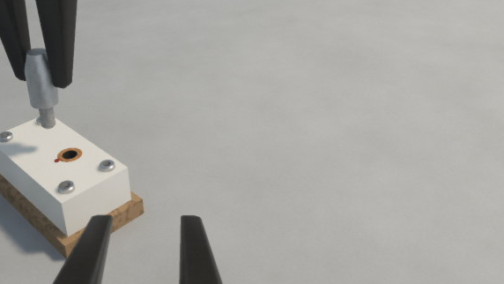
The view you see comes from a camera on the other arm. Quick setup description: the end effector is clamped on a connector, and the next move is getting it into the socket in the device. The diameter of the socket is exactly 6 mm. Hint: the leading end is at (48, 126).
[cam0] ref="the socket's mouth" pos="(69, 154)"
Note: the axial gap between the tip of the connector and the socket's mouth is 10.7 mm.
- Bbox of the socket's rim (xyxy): [62, 150, 77, 159]
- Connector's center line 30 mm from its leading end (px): (37, 57)
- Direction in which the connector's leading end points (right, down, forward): [0.02, 0.89, 0.45]
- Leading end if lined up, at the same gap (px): (65, 131)
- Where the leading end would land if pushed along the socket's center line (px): (53, 149)
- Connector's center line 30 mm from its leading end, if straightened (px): (35, 57)
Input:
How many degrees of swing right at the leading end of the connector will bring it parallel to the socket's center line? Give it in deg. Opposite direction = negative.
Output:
1.0
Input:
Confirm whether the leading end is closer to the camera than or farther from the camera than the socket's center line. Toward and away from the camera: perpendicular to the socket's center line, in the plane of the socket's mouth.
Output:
Farther
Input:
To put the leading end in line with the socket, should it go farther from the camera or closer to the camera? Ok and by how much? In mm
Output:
Closer, 6 mm
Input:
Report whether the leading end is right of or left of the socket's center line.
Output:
Left
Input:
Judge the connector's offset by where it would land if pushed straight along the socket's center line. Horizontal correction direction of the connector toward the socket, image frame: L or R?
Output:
R
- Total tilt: 1.0 degrees
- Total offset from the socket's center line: 9 mm
